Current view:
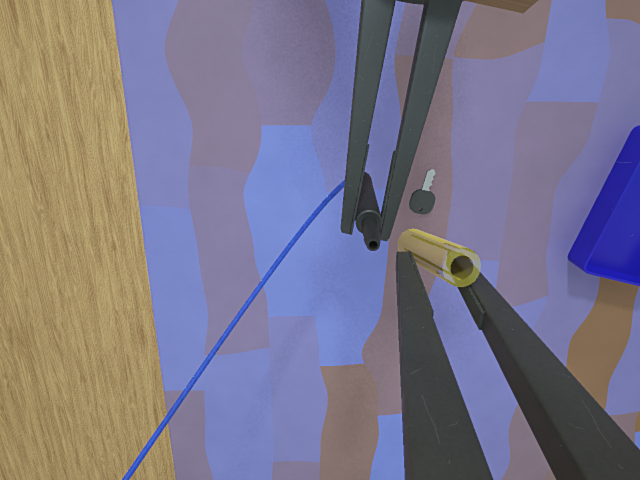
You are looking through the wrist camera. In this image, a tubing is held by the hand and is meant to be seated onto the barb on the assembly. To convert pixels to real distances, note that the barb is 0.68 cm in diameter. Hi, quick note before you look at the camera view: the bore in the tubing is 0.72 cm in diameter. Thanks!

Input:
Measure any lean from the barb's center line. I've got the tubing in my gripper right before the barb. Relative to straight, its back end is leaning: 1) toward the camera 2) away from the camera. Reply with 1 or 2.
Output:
1
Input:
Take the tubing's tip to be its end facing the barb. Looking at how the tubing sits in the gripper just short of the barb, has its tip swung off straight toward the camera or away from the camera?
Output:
Its tip has swung 10° away from the camera.
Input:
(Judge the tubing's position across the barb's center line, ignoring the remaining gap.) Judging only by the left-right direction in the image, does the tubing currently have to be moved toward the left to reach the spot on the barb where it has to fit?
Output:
Yes
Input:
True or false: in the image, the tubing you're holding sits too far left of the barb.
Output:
False
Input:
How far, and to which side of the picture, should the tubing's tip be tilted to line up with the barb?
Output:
14° to the right
